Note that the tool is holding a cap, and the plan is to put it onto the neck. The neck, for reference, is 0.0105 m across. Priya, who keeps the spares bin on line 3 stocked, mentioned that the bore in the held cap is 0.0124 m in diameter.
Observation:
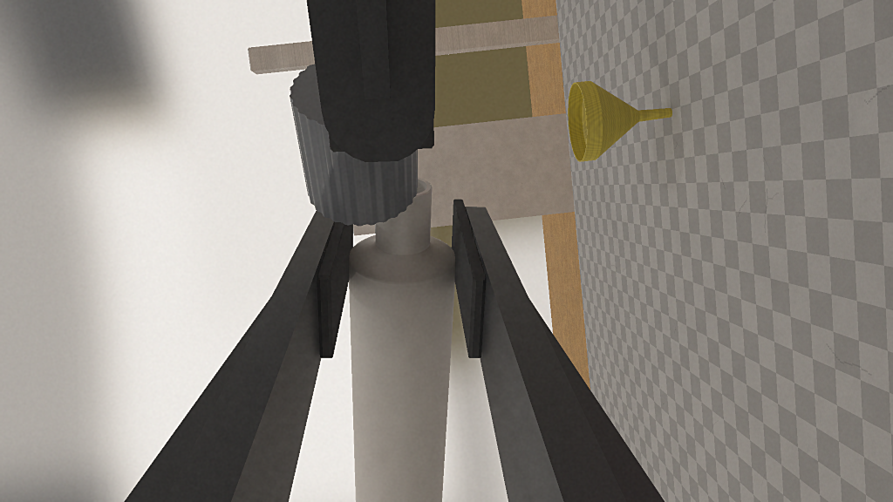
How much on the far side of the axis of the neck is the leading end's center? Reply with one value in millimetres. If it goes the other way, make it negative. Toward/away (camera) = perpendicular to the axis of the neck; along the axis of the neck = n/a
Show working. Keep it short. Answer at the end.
Leading end at (363, 186), neck at (403, 185)
Gap along the axis ≈ 5.2 mm
Pushed straight on, it lands at (363, 215)
Its miss has a component of 30.3 px nearer to the camera
Scale that way ≈ 2.29 px/mm
Offset = 30.3 / 2.29 = 13.2 mm
=> -13.2
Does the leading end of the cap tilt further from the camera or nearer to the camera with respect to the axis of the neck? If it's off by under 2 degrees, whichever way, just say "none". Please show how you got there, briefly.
If it were straight, the cap would be seen about 68° from end-on
It's seen about 47° from end-on
Its tail end leans 68 - 47 = 21° nearer to the camera, so its leading end points further from the camera
=> further
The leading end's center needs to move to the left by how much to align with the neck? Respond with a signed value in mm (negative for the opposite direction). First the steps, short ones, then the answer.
Leading end at (363, 186), neck at (403, 185)
Gap along the axis ≈ 5.2 mm
Pushed straight on, it lands at (363, 215)
Its miss has a component of 40.0 px to the left
Scale that way ≈ 5.78 px/mm
Offset = 40.0 / 5.78 = 6.9 mm
=> -6.9
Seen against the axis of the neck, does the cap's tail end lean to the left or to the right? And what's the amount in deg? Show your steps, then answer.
Leading end at (363, 186)
10 mm back along its center line: (358, 136)
If it were straight, that would be at (361, 125)
The difference has a component of 2.8 px to the left
At about 6.69 px/mm, that's 2.8 / 6.69 = 0.4 mm
Its tail end leans asin(0.4 / 10) = 2° that way, so its leading end points to the right
=> 2 degrees left
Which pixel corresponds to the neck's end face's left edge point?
(374, 185)
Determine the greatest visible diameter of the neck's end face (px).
57
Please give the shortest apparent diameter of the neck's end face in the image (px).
21
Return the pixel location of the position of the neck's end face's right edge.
(432, 185)
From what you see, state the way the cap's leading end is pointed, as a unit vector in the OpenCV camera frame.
[-0.03, 0.66, 0.75]
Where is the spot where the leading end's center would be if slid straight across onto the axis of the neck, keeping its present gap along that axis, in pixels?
(404, 158)
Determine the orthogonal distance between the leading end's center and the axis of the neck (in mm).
14.9
